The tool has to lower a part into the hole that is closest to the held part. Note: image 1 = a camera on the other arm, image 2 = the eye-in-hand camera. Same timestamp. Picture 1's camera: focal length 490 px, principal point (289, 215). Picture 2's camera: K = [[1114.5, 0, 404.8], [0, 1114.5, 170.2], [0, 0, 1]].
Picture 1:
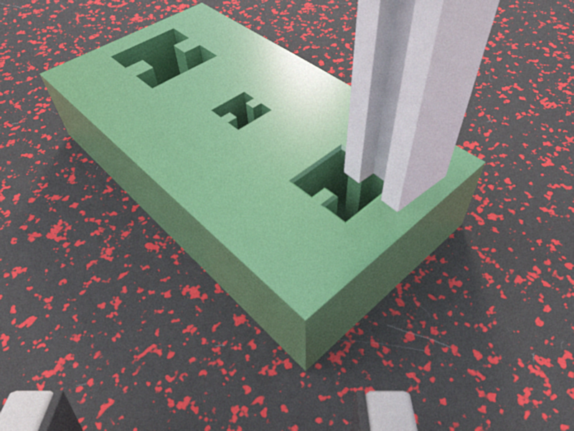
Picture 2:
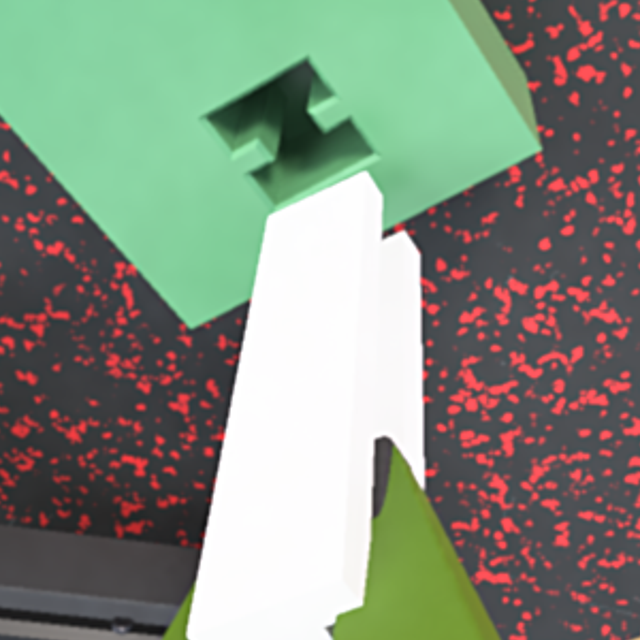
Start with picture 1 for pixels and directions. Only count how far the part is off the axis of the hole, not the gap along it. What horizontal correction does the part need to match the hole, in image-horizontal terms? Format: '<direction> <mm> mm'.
left 14.2 mm
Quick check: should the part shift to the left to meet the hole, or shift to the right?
It should shift to the left.
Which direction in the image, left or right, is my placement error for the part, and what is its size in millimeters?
Right, 14.2 mm
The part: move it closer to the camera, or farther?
Farther
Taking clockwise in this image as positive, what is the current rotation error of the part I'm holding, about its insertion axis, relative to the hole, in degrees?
+3°
